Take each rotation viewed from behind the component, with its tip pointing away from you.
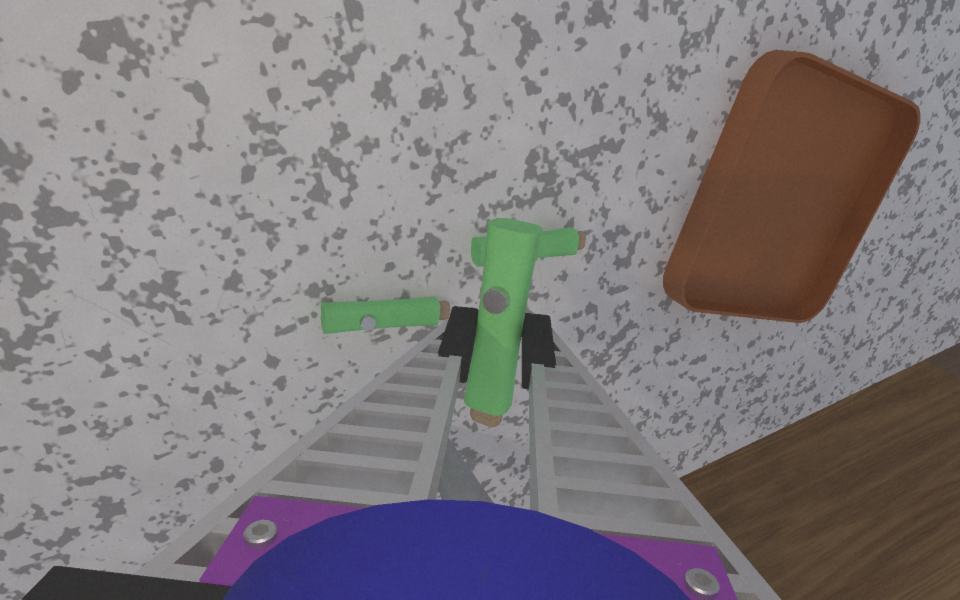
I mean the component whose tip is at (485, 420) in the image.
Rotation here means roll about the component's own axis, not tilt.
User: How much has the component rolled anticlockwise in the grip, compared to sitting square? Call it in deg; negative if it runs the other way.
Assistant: -18
